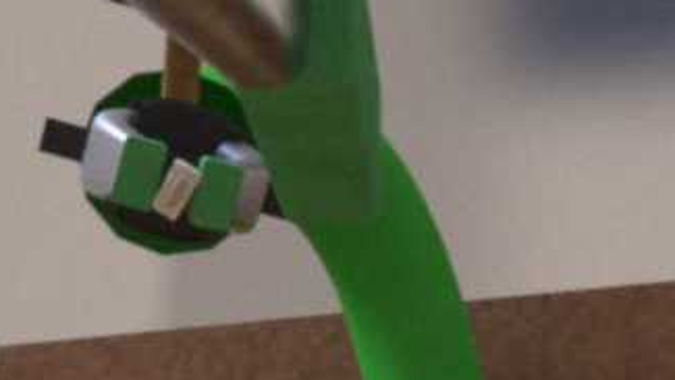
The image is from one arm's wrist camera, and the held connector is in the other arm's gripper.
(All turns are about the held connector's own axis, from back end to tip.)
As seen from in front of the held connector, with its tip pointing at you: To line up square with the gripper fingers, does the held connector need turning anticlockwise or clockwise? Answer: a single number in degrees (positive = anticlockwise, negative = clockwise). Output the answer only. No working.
16
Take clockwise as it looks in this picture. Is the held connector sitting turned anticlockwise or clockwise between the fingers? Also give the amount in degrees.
Clockwise, 16°
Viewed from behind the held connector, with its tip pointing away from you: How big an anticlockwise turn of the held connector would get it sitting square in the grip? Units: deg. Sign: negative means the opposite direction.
-16
